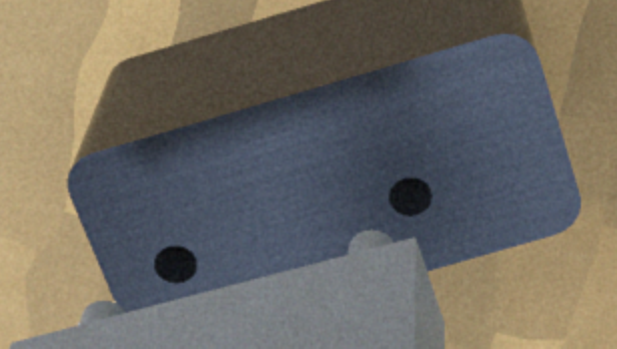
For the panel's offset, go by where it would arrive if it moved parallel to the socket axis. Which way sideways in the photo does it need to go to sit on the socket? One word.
right
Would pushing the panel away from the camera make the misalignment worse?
No
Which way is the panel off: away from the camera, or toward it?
toward
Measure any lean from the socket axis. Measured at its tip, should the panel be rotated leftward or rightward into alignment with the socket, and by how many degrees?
Leftward, 2°
